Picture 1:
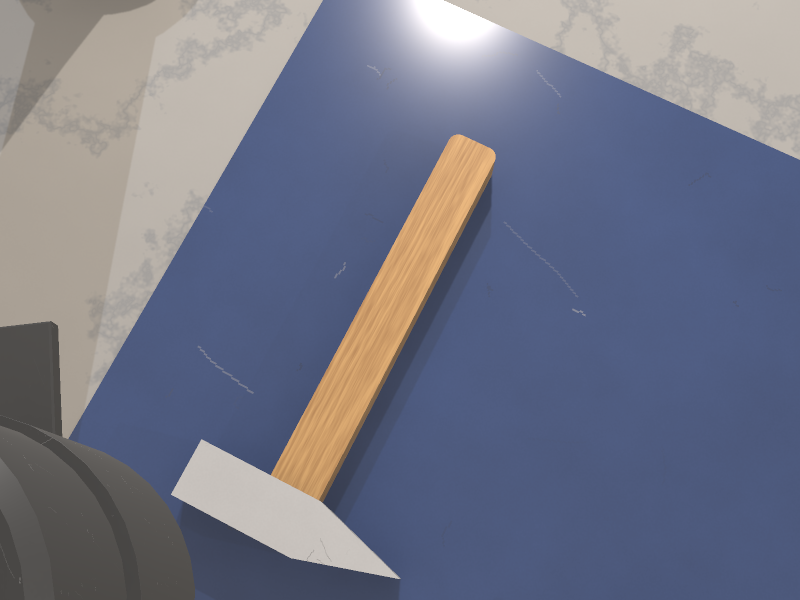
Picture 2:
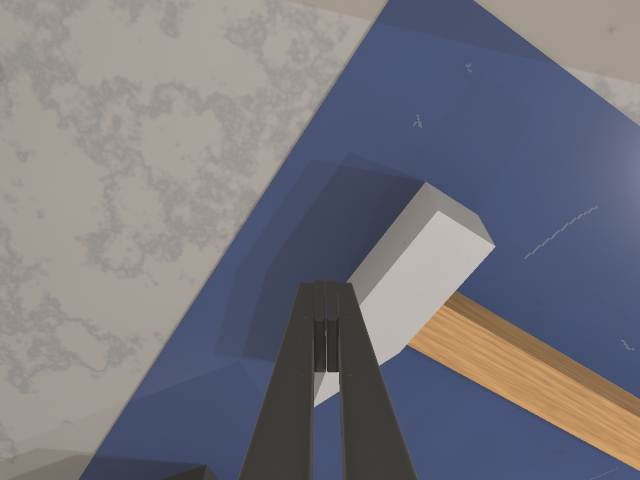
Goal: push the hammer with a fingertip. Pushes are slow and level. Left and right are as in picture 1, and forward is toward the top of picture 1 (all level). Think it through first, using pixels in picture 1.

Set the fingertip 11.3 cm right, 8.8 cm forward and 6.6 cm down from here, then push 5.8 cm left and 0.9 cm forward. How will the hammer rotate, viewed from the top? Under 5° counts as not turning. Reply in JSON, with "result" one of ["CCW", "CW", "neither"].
Center of mass: (287, 490)
Path: (480, 356) to (331, 333)
Looking along the push, its line passes 6.3 cm right of the center of mass.
Pushing on the right turns it counterclockwise.
Answer: {"result": "CCW"}
